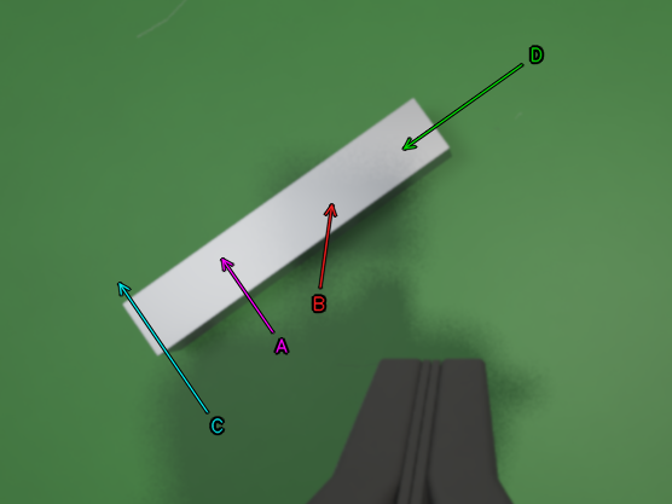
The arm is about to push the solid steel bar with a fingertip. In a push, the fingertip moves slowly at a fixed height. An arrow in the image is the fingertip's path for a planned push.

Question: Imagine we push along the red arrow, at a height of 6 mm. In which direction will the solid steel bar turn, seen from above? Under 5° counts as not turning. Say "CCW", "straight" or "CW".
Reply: CCW
